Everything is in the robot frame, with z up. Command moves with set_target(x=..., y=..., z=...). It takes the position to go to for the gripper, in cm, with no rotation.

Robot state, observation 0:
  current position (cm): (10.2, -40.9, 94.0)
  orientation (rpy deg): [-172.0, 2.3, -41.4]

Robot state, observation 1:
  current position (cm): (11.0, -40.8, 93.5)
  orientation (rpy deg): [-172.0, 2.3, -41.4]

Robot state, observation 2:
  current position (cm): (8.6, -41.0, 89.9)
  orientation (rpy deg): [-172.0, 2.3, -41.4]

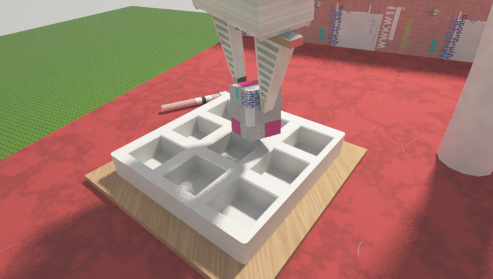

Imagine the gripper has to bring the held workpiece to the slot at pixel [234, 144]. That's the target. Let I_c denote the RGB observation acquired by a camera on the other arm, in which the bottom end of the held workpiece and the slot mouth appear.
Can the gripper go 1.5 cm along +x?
set_target(x=10.1, y=-41.0, z=89.9)
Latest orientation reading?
[-172.0, 2.3, -41.4]
